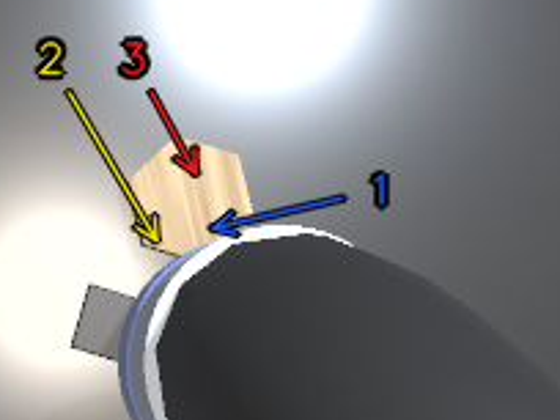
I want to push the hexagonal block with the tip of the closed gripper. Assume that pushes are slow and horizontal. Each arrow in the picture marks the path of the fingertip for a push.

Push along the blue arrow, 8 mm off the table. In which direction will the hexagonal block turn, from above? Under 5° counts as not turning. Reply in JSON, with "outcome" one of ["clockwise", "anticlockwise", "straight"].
{"outcome": "clockwise"}
